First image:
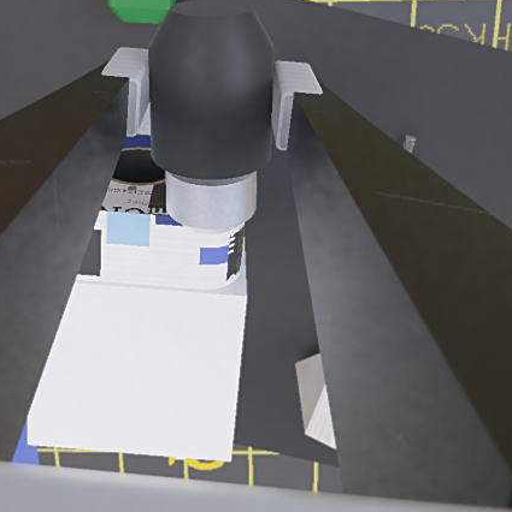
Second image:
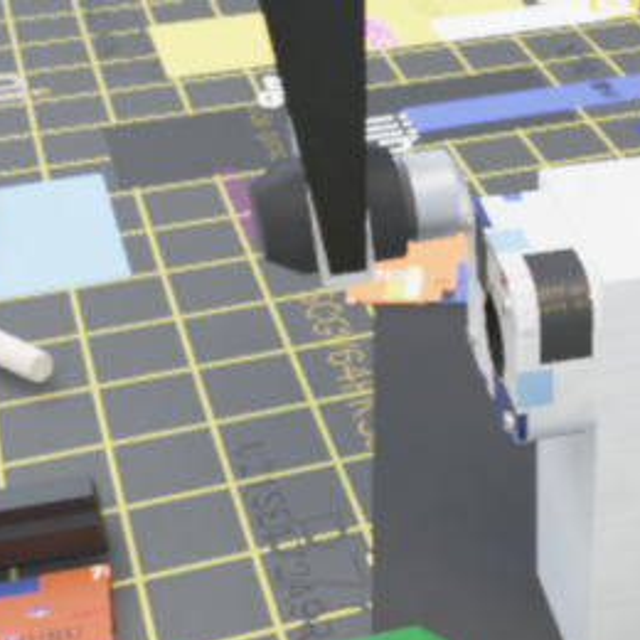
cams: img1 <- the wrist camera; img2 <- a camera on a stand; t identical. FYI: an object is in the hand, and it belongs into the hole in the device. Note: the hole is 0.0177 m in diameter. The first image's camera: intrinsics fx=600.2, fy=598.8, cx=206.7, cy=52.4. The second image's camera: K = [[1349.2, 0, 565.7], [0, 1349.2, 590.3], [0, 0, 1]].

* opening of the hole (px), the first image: [139, 165]
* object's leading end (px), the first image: [211, 216]
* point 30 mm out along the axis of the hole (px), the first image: [144, 43]
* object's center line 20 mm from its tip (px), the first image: [211, 122]
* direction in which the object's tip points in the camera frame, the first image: [0.00, 0.96, 0.27]
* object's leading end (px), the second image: [460, 191]
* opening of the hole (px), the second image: [494, 335]
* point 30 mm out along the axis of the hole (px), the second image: [351, 355]
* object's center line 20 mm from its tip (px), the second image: [365, 206]
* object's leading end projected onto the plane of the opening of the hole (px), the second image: [471, 190]
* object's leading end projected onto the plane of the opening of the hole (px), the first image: [210, 227]

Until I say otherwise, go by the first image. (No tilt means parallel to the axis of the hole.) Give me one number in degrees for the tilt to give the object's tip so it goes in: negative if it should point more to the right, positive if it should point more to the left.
+4°

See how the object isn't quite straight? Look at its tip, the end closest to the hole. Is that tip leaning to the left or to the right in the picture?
Right

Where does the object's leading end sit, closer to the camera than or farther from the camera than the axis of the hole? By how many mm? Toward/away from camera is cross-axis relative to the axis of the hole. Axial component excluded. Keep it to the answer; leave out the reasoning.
25.1 mm closer

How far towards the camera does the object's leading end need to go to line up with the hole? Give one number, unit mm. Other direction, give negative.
-25.1

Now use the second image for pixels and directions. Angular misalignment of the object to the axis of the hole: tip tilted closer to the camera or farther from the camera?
farther

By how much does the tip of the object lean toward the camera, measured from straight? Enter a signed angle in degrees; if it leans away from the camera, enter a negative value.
-3°
